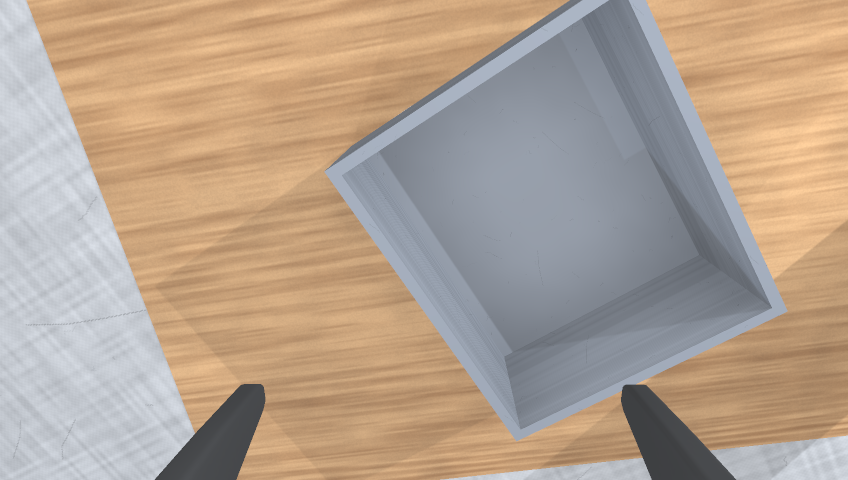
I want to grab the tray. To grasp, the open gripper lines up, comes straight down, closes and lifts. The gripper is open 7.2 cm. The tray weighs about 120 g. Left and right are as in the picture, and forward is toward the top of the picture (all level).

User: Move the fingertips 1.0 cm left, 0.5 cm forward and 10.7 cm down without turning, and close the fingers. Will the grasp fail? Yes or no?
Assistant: No
